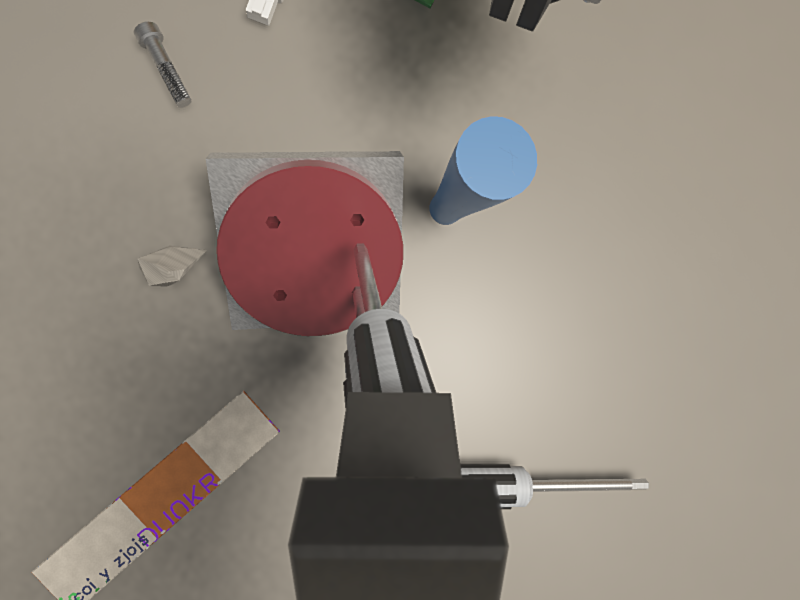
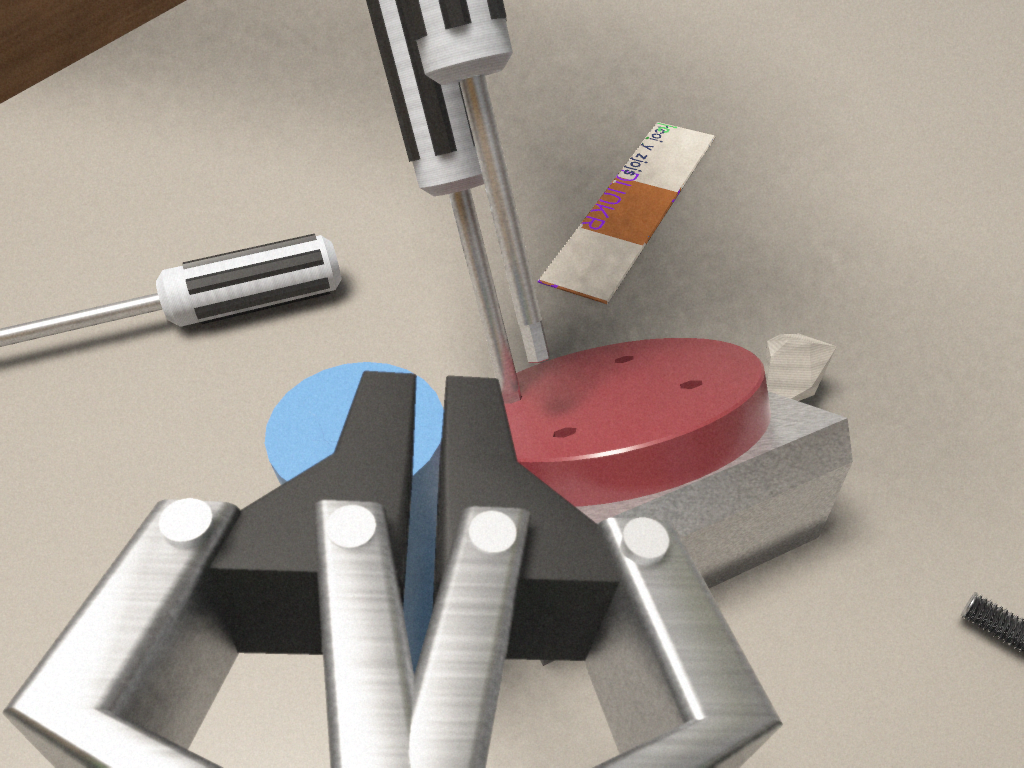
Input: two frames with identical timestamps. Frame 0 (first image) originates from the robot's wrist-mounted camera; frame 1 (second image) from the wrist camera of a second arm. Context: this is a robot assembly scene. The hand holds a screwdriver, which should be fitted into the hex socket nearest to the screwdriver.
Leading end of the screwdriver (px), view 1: (360, 248)
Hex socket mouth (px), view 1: (357, 220)
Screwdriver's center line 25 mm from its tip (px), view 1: (365, 273)
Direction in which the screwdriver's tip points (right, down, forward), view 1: [-0.15, -0.47, 0.87]
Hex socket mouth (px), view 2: (564, 432)
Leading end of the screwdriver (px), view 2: (539, 359)
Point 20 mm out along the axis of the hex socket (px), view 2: (547, 356)
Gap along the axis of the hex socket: 17.9 mm
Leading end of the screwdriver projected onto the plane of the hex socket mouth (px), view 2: (554, 425)
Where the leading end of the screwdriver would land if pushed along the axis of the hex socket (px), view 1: (356, 233)
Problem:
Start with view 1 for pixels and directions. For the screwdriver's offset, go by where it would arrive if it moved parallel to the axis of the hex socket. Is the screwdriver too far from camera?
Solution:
Yes
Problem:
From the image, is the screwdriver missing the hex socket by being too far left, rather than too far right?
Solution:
Yes
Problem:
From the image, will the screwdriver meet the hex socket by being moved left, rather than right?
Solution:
No
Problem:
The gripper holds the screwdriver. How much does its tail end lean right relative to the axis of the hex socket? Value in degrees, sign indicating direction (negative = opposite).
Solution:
0
